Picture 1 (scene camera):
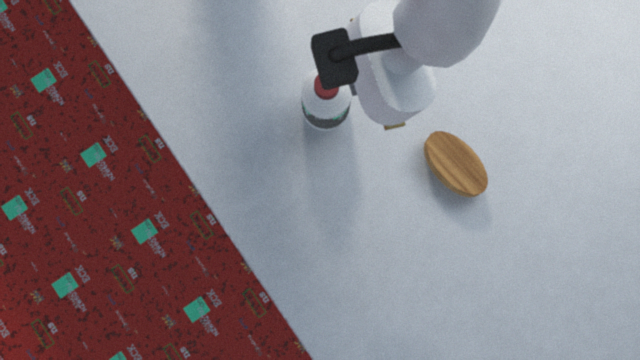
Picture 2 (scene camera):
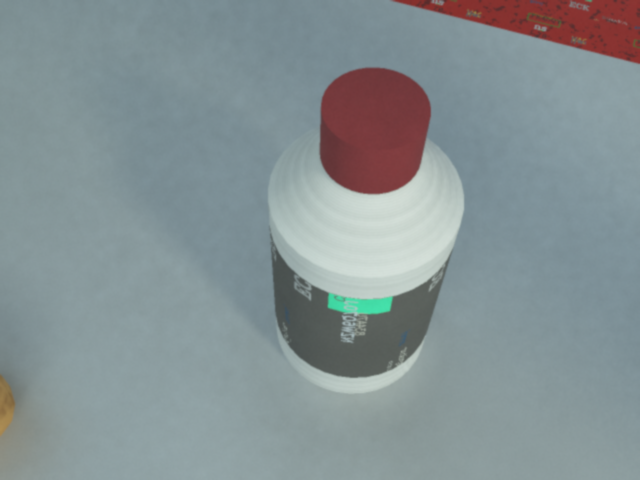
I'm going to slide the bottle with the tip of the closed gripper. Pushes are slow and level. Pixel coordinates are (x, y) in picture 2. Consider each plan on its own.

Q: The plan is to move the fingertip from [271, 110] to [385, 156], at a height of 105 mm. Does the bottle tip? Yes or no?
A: Yes

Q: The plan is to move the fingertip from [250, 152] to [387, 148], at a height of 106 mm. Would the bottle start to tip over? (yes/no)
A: yes

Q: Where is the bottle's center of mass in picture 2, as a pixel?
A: [358, 254]
